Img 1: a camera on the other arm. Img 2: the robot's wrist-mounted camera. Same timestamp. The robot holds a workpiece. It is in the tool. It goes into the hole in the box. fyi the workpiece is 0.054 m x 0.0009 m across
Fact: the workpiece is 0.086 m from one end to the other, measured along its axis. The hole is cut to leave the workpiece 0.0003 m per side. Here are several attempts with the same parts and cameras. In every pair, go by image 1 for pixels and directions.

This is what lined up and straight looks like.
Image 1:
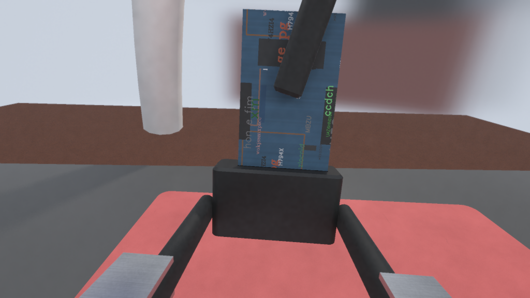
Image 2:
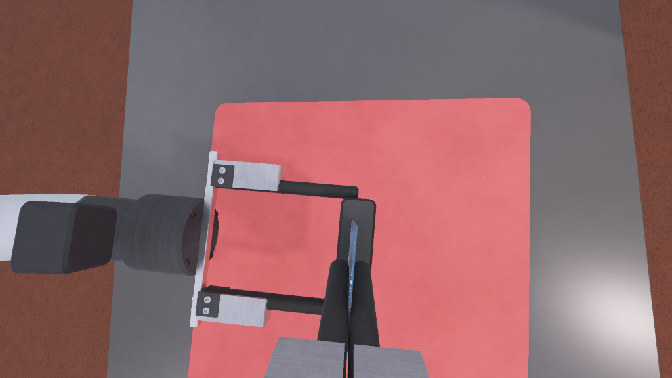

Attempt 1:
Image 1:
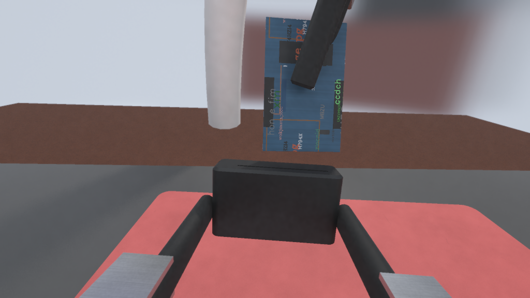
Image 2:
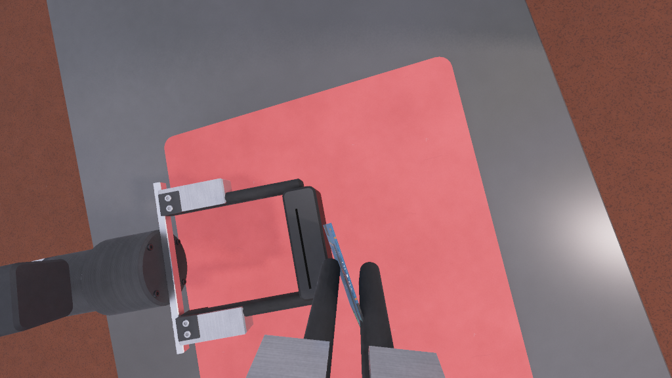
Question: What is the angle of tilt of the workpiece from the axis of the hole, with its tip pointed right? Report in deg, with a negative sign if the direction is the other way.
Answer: +3

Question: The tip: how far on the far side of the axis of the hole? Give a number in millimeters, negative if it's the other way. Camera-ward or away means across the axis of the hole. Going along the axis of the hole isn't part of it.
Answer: +22.3

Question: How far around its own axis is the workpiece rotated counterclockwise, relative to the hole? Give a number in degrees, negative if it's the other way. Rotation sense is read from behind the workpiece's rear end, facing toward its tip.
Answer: +8

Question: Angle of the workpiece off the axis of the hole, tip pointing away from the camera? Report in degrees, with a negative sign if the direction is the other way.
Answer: -6

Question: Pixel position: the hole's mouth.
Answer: (282, 168)

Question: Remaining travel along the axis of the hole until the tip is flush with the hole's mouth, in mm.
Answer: 6.6 mm
